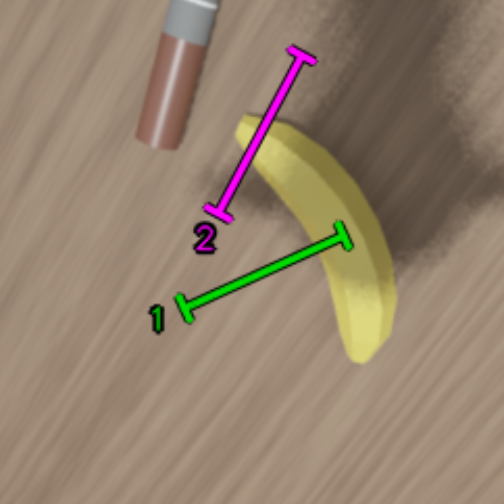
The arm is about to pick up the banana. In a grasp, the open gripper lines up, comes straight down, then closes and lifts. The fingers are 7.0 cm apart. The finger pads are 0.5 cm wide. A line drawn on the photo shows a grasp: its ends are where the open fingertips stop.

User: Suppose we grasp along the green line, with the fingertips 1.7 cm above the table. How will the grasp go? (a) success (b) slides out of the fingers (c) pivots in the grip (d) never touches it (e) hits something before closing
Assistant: e
